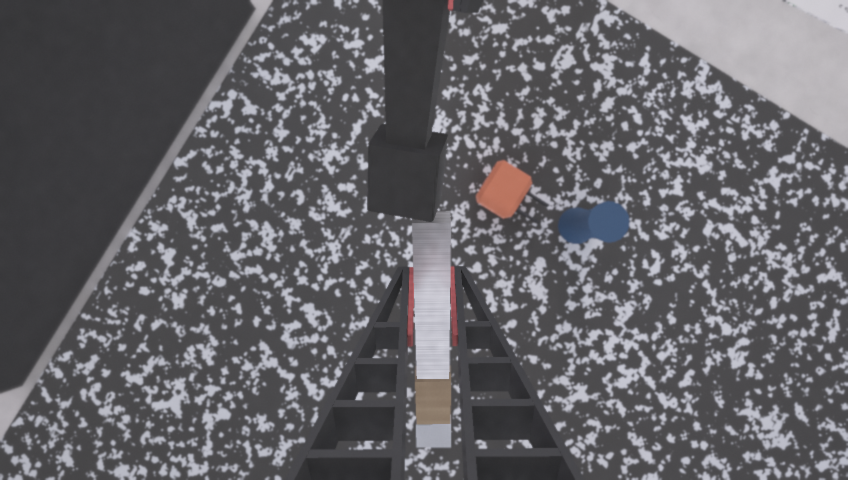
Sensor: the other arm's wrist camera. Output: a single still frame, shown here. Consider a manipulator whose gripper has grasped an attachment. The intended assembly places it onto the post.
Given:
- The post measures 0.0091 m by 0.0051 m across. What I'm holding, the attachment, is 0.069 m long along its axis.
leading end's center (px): [404, 204]
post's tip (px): [431, 217]
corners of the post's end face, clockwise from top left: [412, 211], [450, 211], [451, 222], [411, 223]
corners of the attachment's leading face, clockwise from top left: [379, 187], [442, 197], [432, 223], [365, 211]
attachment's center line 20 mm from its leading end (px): [410, 124]
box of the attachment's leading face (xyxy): [365, 187, 442, 223]
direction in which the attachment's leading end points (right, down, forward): [-0.08, 0.82, 0.57]
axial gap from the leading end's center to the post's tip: 3.2 mm
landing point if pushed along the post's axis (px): [405, 216]
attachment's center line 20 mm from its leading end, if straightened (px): [401, 124]
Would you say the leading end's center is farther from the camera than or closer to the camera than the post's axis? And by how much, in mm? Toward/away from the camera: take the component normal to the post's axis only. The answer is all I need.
0.7 mm farther
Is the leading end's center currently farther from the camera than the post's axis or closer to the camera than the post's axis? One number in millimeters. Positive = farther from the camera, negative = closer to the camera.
0.7
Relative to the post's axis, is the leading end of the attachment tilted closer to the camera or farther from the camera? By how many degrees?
0 degrees
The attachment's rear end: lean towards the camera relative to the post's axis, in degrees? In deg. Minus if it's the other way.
0
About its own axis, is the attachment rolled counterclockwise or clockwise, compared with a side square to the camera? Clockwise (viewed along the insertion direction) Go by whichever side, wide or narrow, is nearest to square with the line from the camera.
clockwise
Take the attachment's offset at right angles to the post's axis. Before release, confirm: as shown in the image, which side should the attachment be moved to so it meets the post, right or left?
Right
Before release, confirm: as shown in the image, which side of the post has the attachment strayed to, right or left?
Left
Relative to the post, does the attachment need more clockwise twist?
No.
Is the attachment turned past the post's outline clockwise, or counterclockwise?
clockwise
